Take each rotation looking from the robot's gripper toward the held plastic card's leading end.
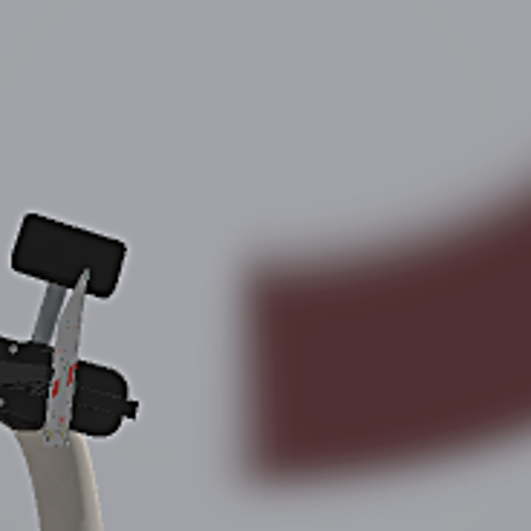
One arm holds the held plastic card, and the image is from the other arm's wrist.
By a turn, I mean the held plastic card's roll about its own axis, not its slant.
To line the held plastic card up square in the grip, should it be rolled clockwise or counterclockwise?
counterclockwise

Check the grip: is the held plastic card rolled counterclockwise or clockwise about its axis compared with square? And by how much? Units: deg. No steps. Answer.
6.8 degrees clockwise
